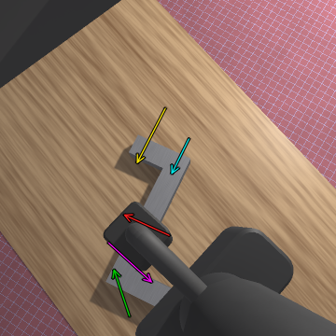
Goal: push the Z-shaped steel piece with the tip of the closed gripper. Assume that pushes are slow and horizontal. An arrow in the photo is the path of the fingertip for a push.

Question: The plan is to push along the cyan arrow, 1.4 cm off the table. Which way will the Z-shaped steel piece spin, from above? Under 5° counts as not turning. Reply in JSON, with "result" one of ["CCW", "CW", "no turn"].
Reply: {"result": "no turn"}
